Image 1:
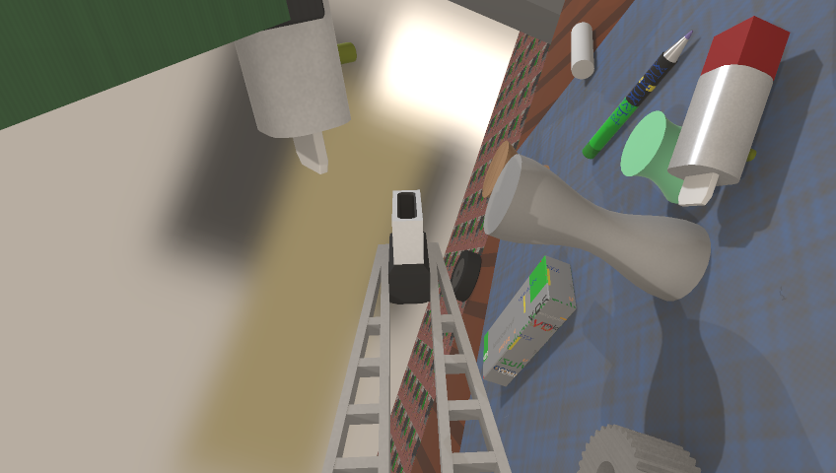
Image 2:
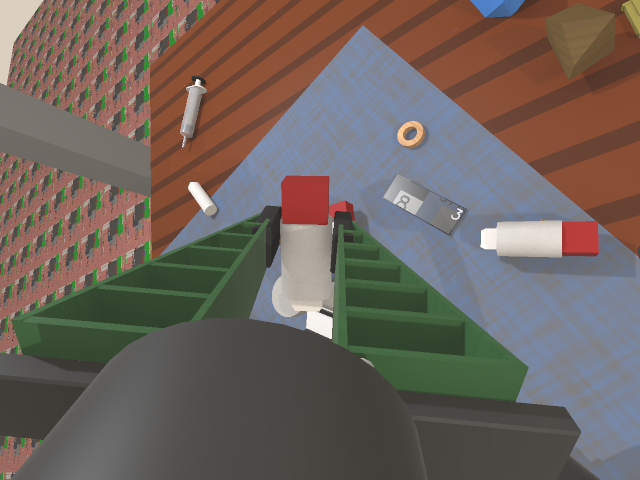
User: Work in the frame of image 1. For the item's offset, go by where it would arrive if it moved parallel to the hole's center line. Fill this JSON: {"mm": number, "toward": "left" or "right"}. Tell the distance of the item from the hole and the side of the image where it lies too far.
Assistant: {"mm": 22, "toward": "left"}
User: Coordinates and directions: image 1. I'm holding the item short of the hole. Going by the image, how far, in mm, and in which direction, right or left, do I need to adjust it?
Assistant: 22 mm, right
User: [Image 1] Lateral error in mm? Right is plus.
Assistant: -22 mm
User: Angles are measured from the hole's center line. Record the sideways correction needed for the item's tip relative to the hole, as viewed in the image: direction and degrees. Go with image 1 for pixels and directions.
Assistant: Left, 6°
